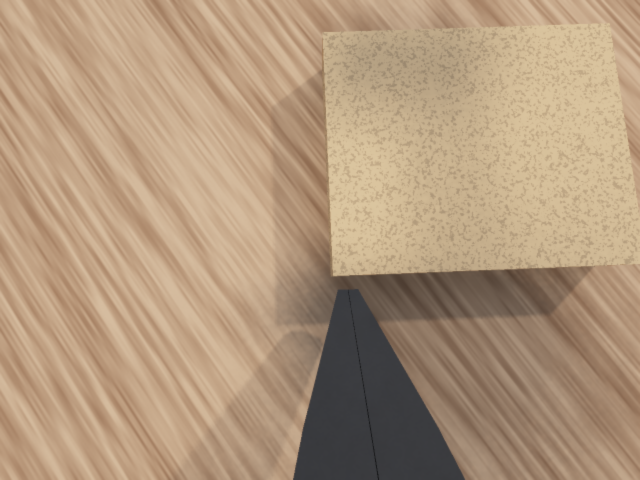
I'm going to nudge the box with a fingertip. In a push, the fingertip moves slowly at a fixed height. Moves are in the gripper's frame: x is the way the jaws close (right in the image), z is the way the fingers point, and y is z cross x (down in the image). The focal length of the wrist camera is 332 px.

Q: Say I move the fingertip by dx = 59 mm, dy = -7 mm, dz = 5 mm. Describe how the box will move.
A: It slides along with almost no turn.

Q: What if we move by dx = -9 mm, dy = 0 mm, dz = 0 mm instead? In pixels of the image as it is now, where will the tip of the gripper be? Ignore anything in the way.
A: (322, 302)
